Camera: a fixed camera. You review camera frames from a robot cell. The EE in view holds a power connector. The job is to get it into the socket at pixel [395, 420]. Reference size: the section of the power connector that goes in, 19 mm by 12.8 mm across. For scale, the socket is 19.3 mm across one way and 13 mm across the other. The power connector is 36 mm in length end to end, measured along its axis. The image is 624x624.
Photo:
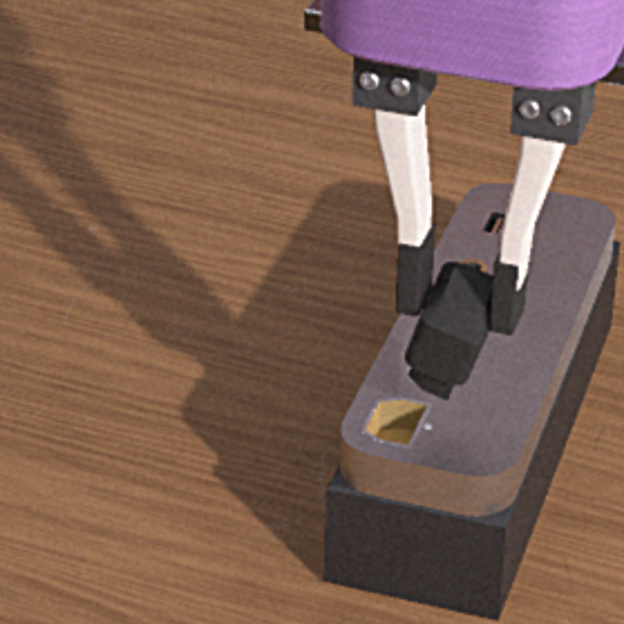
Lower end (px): (436, 367)
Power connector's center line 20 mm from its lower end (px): (454, 324)
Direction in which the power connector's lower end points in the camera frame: [-0.25, 0.64, 0.73]
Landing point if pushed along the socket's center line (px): (433, 415)
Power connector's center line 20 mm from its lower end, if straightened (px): (439, 306)

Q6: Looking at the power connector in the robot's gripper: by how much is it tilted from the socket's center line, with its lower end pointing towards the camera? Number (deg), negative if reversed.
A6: -17.6

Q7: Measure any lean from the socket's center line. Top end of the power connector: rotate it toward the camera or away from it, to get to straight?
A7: Away

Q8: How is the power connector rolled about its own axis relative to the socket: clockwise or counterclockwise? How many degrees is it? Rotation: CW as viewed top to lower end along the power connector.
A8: 0.0 deg

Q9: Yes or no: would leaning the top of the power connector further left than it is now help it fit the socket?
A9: yes

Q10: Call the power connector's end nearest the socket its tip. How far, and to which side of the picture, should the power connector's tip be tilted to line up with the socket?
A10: 11.9° to the right

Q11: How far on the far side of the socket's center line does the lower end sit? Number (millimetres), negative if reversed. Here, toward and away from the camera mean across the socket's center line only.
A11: +3.2

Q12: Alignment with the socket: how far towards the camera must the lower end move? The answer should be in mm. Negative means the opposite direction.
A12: +3.2
